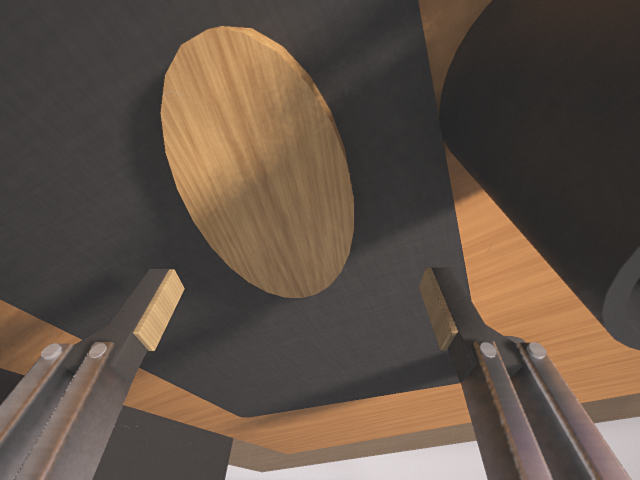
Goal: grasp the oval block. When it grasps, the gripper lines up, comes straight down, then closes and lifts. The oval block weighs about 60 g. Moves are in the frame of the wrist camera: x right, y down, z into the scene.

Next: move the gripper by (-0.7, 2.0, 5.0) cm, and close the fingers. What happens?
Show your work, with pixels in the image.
Open fingertips: (211, 299) and (380, 298)
Their height above the table: 0.7 cm
Way in: clear.
Between the pads: nothing. They close 0.4 cm to the side of it.
Answer: The fingers miss it, and close on air.

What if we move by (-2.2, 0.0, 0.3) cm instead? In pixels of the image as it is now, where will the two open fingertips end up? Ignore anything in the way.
(135, 277) and (369, 276)

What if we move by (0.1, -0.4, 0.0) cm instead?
(181, 269) and (423, 268)

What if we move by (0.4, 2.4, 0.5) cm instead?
(195, 330) and (426, 329)
